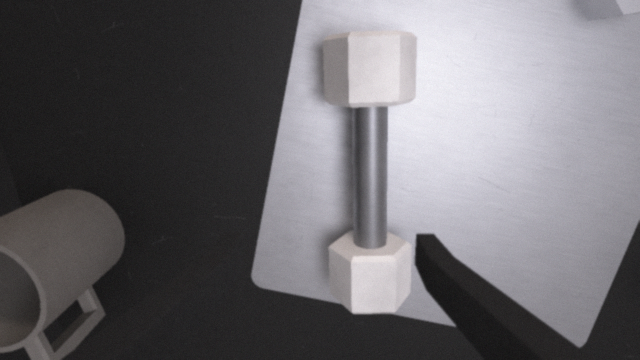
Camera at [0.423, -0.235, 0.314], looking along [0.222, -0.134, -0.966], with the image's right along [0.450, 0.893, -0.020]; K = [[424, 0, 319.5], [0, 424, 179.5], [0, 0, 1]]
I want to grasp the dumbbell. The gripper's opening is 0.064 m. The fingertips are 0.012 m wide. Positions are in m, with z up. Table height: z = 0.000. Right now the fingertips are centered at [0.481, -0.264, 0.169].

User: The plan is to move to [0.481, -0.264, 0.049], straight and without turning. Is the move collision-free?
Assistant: Yes
